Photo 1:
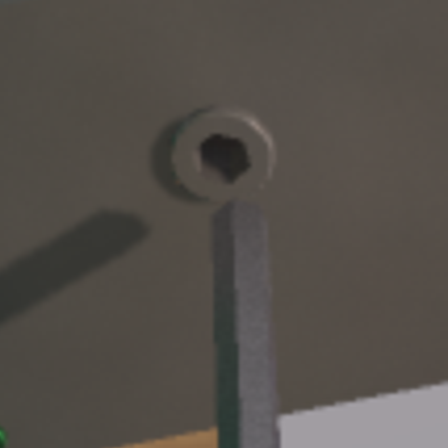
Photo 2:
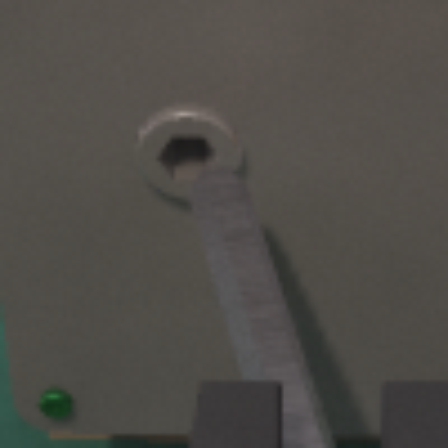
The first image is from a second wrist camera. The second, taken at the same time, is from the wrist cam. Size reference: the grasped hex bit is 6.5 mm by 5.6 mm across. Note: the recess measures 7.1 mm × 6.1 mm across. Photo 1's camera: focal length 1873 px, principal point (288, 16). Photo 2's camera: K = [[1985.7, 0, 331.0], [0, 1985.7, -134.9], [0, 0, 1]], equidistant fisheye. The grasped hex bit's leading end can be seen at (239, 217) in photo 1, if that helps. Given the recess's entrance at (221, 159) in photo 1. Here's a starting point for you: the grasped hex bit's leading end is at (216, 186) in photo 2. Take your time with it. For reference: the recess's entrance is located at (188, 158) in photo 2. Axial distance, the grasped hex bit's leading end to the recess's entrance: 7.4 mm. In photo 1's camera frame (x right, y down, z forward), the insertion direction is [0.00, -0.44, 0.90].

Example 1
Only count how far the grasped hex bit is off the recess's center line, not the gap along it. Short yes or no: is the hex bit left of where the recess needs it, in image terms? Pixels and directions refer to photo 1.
No

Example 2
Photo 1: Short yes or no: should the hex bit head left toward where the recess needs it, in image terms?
Yes

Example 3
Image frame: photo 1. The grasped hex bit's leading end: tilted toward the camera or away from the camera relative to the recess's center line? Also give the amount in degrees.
Toward, 12.4°

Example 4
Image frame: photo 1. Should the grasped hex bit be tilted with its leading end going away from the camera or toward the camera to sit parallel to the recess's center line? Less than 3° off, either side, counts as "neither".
Away

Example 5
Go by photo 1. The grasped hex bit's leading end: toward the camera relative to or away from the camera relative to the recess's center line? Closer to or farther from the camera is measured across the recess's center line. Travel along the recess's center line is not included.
Away

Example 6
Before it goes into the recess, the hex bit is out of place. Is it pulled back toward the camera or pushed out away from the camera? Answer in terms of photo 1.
Pushed out

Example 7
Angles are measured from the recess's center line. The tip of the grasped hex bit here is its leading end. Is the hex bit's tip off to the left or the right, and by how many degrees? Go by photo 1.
The left, 3.8°
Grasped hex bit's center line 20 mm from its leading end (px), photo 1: (245, 354)
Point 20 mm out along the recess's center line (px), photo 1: (214, 256)
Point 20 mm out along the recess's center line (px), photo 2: (176, 266)
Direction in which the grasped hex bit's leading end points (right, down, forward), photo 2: [-0.22, -0.43, 0.88]
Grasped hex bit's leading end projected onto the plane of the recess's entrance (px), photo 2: (219, 148)
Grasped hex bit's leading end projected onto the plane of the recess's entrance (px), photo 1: (240, 182)

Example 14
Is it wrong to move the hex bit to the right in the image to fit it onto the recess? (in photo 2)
Yes

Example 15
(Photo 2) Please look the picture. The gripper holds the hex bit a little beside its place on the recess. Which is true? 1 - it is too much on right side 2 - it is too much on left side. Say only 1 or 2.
1
